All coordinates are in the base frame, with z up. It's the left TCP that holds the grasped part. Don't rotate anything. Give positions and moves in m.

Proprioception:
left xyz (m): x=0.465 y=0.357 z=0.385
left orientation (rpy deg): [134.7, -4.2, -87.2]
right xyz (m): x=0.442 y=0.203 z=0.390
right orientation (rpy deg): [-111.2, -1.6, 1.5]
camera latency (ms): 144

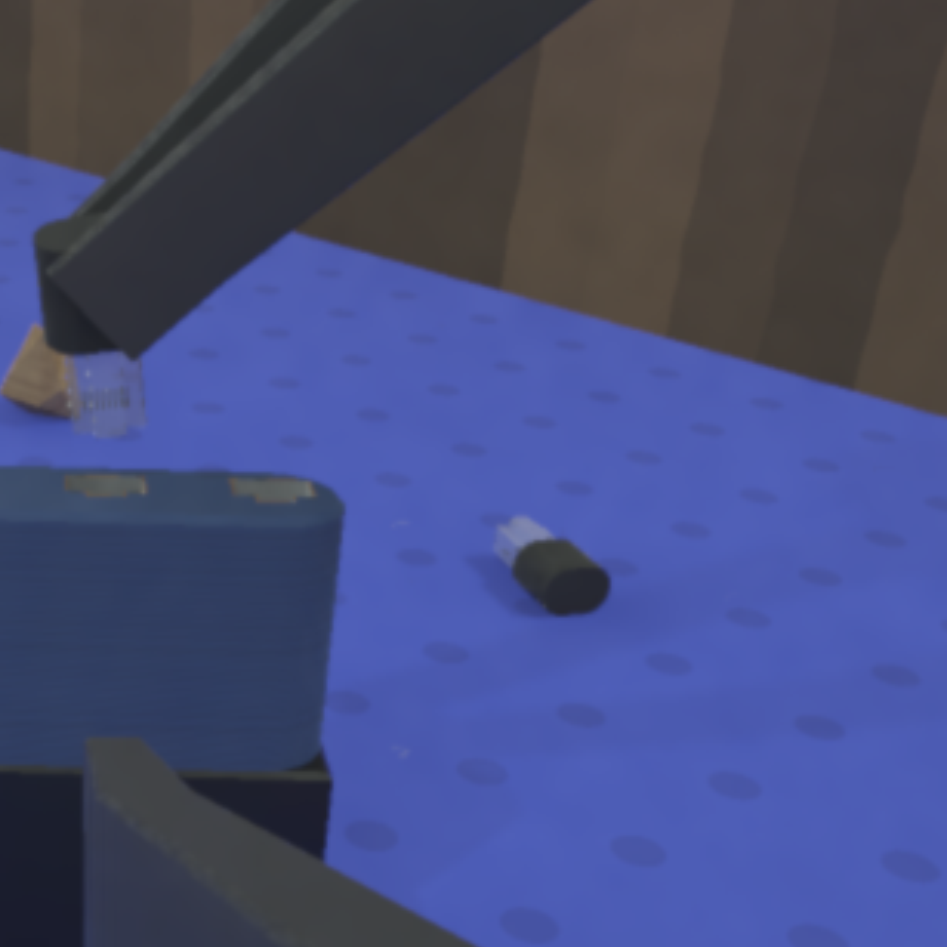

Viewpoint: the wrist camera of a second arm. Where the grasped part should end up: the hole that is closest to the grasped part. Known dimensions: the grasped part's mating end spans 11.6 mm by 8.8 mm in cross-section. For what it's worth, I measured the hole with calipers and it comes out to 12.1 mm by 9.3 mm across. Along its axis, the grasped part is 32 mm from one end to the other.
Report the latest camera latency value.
144 ms
